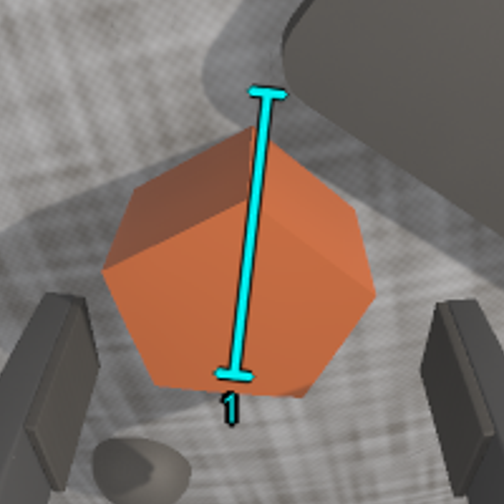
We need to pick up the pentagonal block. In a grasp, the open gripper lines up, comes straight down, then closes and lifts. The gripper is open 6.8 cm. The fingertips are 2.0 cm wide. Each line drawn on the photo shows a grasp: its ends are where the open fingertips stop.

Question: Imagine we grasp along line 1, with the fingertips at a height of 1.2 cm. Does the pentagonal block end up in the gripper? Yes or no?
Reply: Yes
